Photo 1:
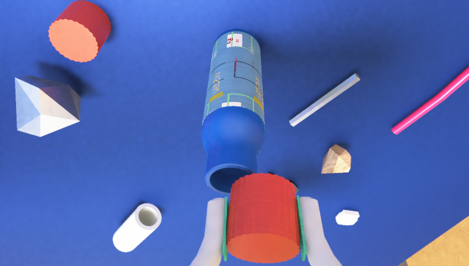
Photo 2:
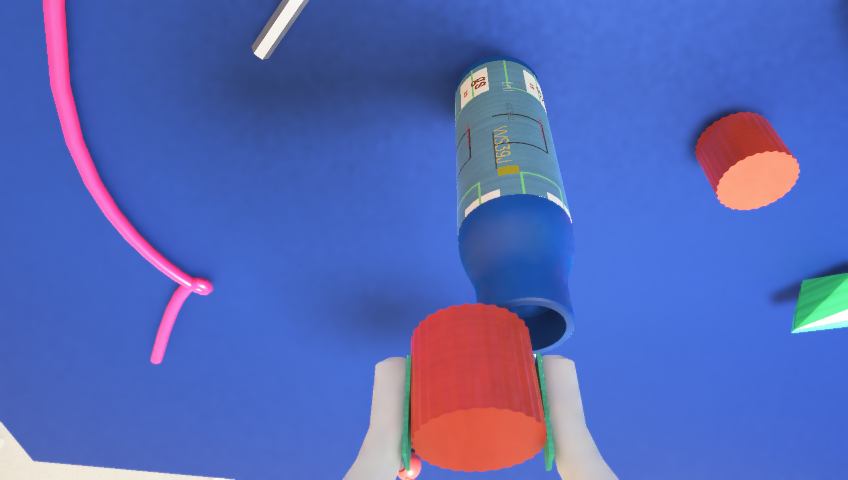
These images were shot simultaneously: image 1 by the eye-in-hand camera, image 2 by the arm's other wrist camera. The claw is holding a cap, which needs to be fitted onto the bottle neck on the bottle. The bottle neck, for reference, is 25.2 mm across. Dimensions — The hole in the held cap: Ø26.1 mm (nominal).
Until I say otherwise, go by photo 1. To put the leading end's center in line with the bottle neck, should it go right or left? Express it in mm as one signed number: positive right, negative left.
-14.8
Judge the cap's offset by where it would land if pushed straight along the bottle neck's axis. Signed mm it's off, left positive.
-14.8 mm
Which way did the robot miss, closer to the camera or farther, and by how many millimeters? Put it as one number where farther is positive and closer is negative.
+1.7 mm
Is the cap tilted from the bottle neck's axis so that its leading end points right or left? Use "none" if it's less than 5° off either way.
none
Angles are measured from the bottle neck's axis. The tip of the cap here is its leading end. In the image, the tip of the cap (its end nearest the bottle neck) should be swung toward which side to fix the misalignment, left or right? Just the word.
left
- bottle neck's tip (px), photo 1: [231, 181]
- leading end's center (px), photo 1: [262, 191]
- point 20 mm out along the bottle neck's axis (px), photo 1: [229, 219]
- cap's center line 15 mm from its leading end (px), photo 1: [262, 221]
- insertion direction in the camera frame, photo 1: [0.03, -0.72, 0.69]
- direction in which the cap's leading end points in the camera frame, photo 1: [0.07, -0.74, 0.67]
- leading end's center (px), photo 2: [470, 340]
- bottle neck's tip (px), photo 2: [526, 329]
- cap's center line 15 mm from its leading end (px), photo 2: [474, 393]
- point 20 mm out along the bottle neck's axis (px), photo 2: [534, 398]
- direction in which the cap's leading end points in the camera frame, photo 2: [-0.01, -0.70, 0.72]
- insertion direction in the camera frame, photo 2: [0.03, -0.71, 0.70]
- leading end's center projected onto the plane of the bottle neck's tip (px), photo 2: [469, 325]
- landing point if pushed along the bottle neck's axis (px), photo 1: [262, 183]
